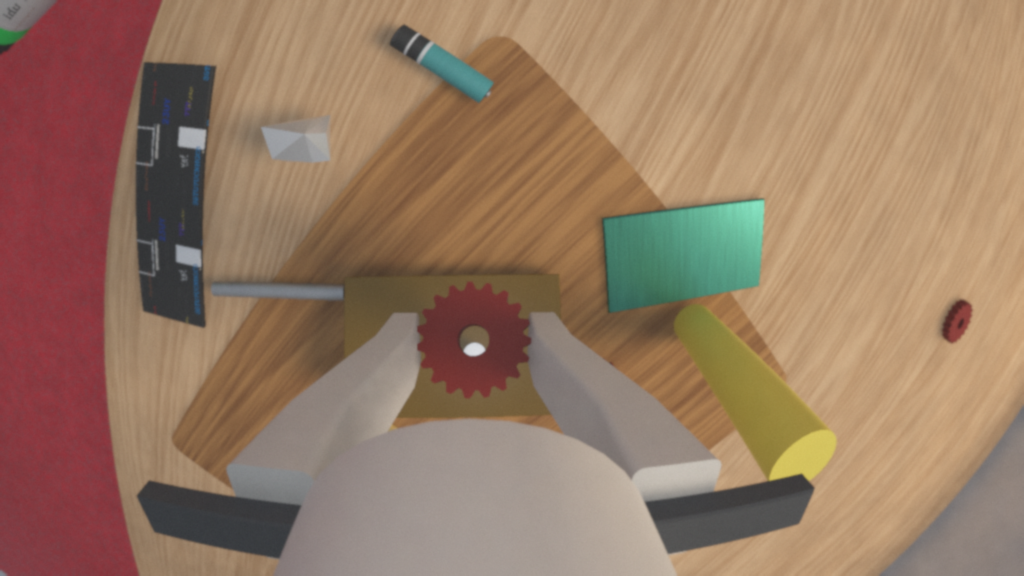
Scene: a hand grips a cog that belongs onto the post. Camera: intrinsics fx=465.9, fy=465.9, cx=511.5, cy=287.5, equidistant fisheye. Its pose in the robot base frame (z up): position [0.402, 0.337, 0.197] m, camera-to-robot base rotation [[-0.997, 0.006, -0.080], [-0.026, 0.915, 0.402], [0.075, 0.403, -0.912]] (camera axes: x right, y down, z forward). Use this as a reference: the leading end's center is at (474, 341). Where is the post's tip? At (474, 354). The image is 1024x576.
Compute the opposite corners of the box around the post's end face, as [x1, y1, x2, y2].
[463, 343, 485, 365]
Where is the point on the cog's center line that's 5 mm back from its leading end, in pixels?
(473, 340)
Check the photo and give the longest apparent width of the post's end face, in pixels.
22 px
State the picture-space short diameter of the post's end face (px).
22 px
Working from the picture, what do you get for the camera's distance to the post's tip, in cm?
16.6 cm
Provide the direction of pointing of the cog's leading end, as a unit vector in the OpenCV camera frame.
[-0.01, 0.17, 0.99]
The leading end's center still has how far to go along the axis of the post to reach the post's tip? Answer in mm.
Can't tell exactly when looking along the axis: roughly 0 to 18 mm. A look from the side would settle it.
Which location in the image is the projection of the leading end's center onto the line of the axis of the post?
(474, 354)
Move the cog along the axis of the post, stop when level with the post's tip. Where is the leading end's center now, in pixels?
(475, 342)
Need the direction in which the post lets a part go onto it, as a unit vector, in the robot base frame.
[0.00, 0.53, -0.85]
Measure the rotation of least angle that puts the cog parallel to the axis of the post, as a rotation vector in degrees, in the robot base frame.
[-2, -3, -2]
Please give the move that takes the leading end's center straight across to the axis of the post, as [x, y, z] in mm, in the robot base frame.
[0.2, 3.7, 2.3]
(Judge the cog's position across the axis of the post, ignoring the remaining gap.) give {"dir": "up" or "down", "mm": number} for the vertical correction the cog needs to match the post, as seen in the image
{"dir": "down", "mm": 4}
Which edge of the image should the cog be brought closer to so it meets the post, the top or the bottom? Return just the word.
bottom
